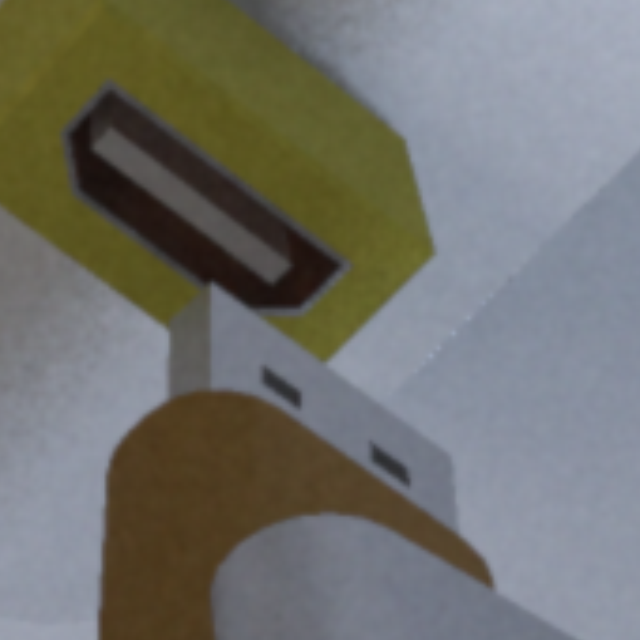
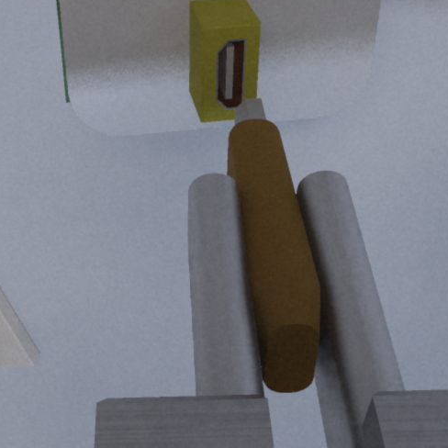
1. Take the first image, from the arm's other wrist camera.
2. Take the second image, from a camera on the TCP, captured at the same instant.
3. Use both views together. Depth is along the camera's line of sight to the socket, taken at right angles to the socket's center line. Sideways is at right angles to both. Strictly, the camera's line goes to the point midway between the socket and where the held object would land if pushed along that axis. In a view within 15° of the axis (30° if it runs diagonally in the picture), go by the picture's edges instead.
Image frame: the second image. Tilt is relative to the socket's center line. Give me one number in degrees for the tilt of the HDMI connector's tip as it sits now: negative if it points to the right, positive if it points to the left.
-8°
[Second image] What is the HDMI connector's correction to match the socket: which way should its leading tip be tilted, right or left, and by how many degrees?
Left, 8 degrees
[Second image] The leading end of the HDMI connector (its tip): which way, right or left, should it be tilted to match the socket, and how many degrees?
Left, 8°
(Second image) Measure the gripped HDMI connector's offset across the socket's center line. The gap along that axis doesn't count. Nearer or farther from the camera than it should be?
farther
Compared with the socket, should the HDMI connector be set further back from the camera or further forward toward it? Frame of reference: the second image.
Further forward
